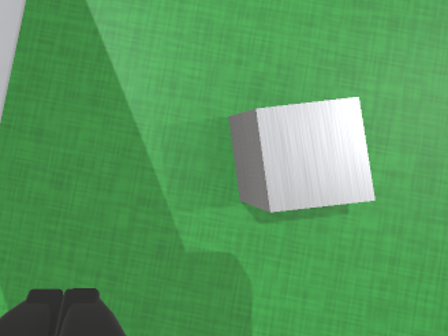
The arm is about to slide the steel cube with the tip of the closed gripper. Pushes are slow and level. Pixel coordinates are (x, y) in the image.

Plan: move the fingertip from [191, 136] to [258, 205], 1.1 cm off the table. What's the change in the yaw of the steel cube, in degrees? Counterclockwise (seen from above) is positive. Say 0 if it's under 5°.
30
